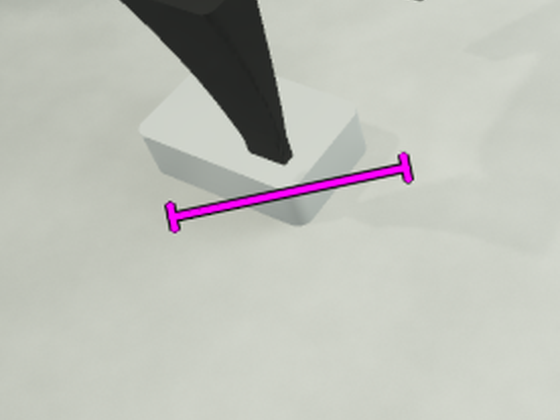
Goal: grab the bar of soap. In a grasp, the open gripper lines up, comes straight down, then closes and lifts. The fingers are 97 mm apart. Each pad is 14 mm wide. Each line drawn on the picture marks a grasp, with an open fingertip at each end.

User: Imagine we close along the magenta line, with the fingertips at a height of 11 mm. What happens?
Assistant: It slips out as the fingers close.
